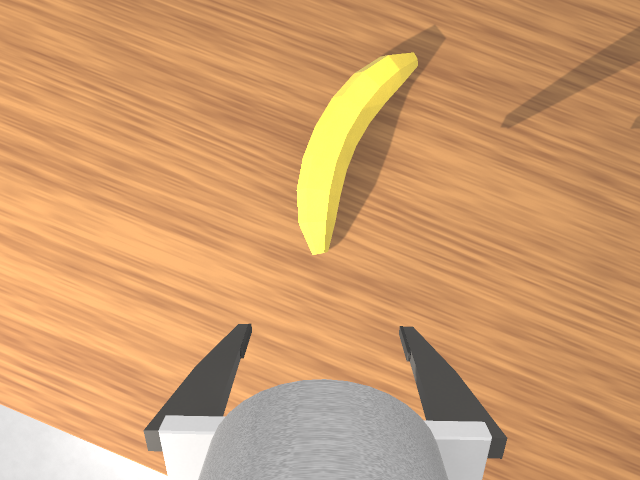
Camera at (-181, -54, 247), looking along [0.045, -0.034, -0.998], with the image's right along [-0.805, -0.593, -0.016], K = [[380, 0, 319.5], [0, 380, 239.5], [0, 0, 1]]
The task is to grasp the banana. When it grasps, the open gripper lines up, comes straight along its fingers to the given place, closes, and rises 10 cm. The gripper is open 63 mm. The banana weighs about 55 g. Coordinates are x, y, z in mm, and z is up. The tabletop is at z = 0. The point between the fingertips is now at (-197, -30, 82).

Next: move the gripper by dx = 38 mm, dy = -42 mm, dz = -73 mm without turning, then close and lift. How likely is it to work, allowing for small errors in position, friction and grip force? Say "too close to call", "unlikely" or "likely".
too close to call

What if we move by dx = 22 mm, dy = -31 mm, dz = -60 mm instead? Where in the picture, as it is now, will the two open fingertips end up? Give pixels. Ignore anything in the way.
(273, 245) and (380, 246)

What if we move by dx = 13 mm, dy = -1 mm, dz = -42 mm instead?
(249, 297) and (365, 298)

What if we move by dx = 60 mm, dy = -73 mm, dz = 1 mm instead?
(243, 111) and (386, 112)

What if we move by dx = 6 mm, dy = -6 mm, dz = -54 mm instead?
(269, 295) and (379, 297)
